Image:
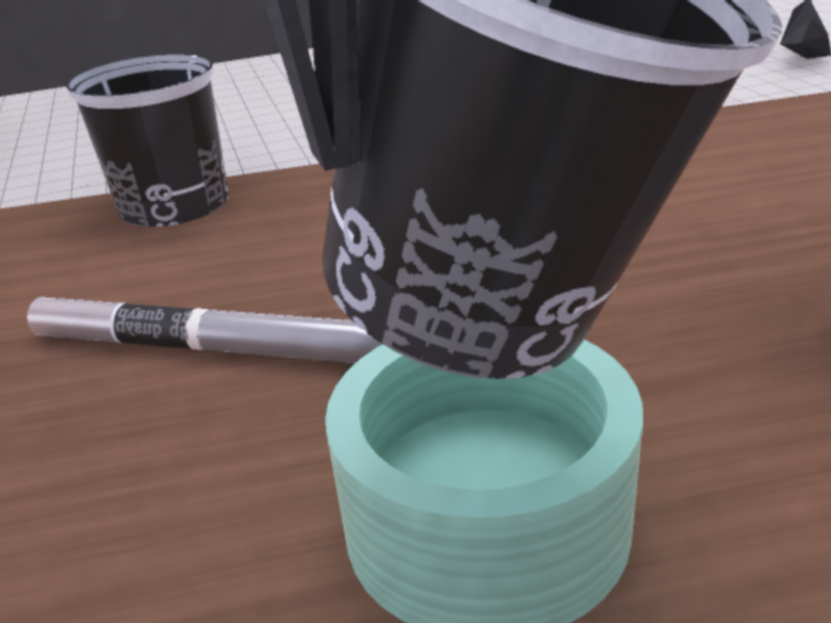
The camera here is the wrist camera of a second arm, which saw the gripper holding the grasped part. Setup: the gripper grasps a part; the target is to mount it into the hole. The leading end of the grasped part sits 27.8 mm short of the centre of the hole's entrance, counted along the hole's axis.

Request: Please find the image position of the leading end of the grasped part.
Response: (457, 281)

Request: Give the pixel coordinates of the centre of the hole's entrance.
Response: (481, 403)

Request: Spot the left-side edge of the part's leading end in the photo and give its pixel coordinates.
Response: (322, 253)

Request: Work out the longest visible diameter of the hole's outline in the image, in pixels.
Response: 247 px

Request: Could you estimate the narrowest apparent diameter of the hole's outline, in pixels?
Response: 153 px

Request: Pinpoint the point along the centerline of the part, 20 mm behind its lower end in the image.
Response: (501, 154)

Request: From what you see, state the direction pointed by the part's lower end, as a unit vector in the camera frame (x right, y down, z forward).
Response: [-0.24, 0.73, 0.64]

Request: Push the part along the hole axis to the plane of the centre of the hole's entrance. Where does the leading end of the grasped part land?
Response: (466, 435)

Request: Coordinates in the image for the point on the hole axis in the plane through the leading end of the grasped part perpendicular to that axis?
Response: (475, 253)

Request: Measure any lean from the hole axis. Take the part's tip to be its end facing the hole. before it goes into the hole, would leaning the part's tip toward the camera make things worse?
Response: no

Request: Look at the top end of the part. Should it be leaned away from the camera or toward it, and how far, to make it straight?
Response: Away from the camera, 7 degrees

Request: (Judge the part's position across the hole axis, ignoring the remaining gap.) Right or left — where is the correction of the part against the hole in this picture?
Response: Right

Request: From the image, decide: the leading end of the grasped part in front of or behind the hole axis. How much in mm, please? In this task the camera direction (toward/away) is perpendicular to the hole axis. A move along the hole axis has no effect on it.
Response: in front, 8 mm

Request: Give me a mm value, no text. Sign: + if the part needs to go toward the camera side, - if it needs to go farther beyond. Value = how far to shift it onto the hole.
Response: -8

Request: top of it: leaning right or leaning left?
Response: right

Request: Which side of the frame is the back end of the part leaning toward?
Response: Right
